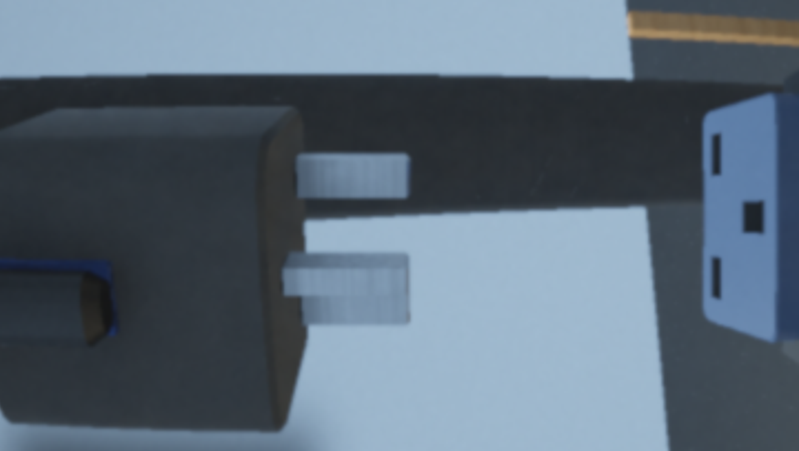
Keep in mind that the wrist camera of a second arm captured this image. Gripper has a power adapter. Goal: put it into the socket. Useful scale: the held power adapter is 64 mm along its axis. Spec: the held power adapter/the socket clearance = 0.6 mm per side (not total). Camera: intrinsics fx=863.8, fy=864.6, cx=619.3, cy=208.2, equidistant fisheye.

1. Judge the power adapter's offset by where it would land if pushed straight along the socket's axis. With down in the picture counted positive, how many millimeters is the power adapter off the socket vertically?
6.3 mm

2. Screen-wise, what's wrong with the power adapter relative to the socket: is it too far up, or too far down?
It's too far down on the screen.

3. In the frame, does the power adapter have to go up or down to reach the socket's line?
It has to go up in the frame.
